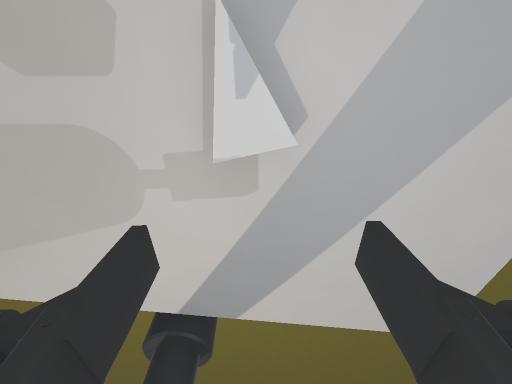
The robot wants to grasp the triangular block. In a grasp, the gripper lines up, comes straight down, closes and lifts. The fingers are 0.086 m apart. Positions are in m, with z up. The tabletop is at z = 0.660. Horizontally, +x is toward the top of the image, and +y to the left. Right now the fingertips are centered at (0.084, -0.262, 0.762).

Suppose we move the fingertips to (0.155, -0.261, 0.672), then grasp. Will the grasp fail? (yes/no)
no

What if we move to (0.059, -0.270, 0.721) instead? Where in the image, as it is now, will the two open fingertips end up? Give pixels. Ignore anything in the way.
(200, 234) and (336, 231)

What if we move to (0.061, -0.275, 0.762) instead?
(193, 285) and (376, 282)

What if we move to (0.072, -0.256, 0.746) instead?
(159, 246) and (329, 242)

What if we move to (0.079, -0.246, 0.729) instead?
(150, 214) and (305, 211)
